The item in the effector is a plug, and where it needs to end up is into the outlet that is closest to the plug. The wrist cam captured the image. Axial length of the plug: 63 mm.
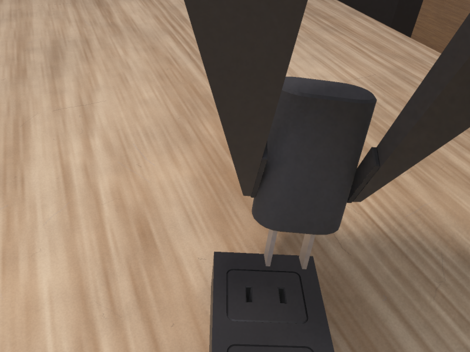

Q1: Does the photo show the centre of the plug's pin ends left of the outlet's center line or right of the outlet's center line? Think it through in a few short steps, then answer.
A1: Bottom at [284, 262], outlet at [265, 294]
Gap along the axis ≈ 19.3 mm
Pushed straight in, it lands at [276, 297]
Its miss has a component of 11.0 px right
Scale that way ≈ 2.68 px/mm
Offset = 11.0 / 2.68 = 4.1 mm
Final answer: right
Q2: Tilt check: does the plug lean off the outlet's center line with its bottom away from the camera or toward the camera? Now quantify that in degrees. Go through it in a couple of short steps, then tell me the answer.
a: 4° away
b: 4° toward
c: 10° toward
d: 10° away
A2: If it were straight, the plug would be seen about 43° from end-on
It's seen about 53° from end-on
Its back end leans 53 - 43 = 10° away from the camera, so its bottom points toward the camera
Final answer: c
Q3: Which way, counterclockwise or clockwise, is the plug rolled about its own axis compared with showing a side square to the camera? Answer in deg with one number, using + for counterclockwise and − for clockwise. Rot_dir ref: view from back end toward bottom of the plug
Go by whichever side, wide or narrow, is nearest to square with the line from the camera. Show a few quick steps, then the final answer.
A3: Across its bottom, its midline runs from [264, 261] to [304, 264]
Square to the camera, that would run from [264, 257] to [304, 267]
So it's rolled about 16° counterclockwise
Final answer: 16
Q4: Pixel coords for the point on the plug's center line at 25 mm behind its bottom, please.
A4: [298, 201]
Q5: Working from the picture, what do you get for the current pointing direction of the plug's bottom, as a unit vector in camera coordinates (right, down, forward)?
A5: [-0.13, 0.88, 0.45]
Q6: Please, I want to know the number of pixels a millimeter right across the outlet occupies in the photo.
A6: 2.7
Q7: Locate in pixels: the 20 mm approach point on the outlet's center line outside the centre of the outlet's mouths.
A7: [273, 258]
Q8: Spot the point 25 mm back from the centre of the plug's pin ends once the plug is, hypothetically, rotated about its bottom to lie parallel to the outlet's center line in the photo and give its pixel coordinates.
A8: [297, 209]
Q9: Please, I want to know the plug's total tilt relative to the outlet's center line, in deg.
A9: 10
